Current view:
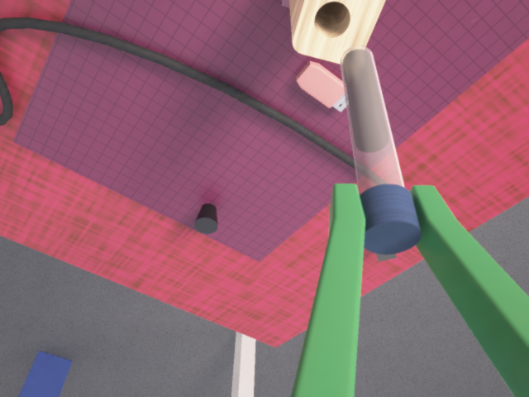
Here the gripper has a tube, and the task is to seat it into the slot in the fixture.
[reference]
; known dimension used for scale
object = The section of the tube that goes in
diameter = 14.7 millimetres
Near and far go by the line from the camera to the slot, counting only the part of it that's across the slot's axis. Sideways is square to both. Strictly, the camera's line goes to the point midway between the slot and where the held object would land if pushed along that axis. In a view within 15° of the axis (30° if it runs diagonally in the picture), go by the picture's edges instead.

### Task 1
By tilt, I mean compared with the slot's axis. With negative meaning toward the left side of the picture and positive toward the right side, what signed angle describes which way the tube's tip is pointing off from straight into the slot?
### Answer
+4°
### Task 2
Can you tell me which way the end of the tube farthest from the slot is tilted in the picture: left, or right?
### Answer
Left
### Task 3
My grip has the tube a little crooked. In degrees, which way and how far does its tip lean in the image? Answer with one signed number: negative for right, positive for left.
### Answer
-4°
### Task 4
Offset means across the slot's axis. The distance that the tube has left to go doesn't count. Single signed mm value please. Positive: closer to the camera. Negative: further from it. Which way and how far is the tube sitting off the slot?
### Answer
-16.4
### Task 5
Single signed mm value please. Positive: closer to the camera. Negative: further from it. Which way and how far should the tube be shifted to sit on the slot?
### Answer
16.4
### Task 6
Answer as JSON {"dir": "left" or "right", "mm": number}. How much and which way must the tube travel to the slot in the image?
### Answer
{"dir": "left", "mm": 5.0}
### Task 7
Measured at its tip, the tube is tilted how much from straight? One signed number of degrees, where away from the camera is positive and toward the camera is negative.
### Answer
-6°
